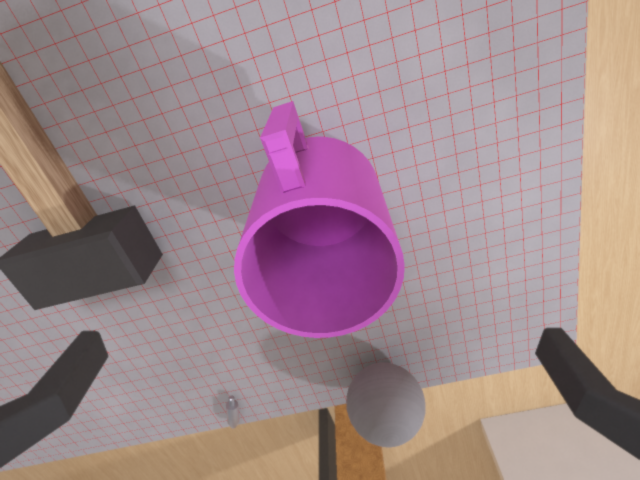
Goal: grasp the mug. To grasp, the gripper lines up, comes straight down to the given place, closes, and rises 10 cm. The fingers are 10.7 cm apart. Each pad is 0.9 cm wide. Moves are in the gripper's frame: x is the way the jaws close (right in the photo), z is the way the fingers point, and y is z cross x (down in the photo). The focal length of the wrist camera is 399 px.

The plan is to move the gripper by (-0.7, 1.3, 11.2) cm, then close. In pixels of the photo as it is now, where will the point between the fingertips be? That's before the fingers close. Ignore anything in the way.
(307, 200)

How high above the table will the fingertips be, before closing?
7.2 cm

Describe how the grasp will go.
It's held firmly, and lifts cleanly.

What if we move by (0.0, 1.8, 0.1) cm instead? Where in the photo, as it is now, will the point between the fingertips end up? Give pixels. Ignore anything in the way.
(321, 390)

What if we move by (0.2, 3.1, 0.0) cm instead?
(327, 423)
